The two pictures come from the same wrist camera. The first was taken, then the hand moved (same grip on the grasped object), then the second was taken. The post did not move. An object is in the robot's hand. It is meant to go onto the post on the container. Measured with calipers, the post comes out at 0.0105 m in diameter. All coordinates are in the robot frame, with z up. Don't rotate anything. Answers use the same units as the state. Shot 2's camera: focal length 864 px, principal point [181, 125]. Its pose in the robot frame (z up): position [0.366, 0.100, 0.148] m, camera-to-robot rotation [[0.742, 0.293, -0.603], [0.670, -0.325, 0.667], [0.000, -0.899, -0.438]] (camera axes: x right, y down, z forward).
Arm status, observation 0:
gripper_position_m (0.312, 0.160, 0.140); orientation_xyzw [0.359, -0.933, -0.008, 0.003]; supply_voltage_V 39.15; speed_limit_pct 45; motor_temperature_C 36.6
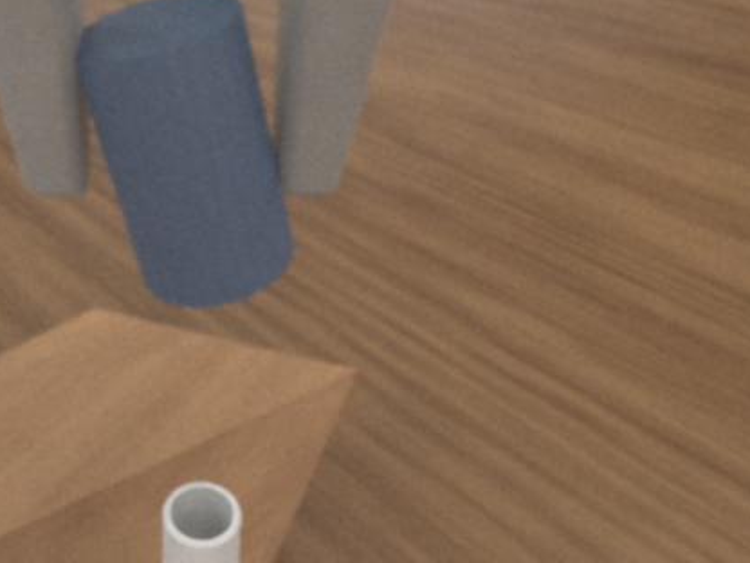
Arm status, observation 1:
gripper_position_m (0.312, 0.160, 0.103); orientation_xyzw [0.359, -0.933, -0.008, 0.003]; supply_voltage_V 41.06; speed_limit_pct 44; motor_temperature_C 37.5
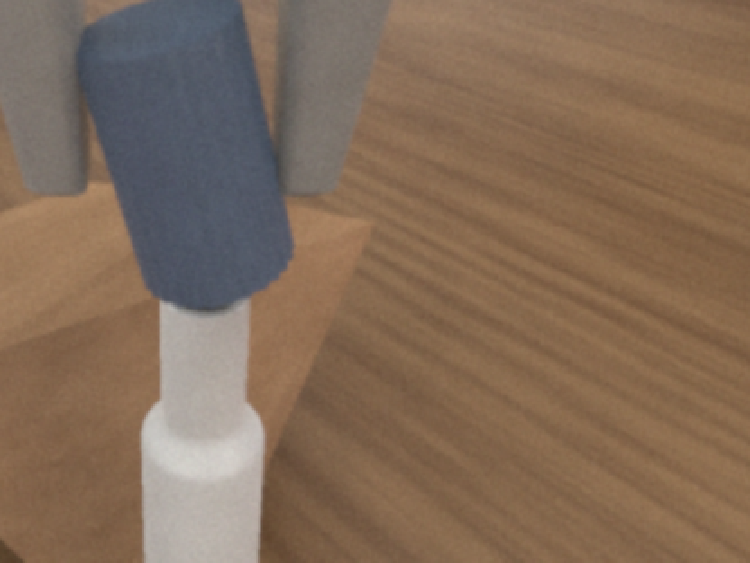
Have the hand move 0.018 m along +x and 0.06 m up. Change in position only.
(0.018, 0.000, 0.060)

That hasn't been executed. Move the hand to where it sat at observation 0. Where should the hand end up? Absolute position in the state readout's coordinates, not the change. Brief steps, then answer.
Now at (0.312, 0.160, 0.103)
Move by (0.000, 0.000, 0.037)
x: 0.312 + 0.000 = 0.312
y: 0.160 + 0.000 = 0.160
z: 0.103 + 0.037 = 0.140
So: (0.312, 0.160, 0.140)

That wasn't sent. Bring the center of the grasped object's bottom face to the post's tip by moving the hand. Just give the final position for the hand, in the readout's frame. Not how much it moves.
(0.309, 0.162, 0.096)
